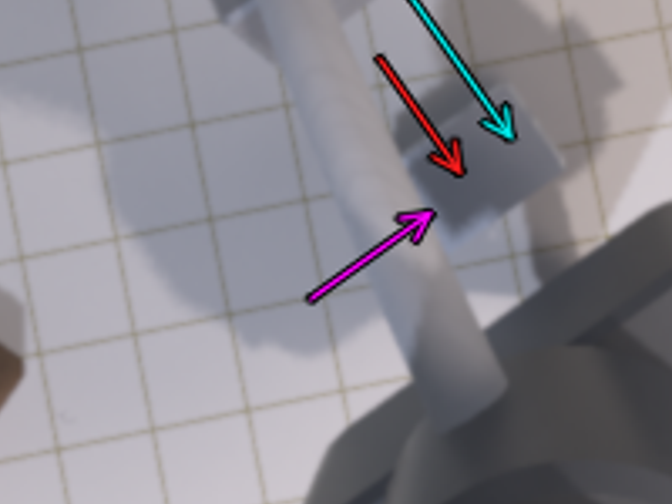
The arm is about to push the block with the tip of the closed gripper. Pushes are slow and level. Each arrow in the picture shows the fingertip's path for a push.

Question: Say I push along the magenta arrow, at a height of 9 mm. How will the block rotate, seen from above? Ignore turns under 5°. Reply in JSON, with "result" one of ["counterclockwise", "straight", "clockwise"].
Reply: {"result": "straight"}
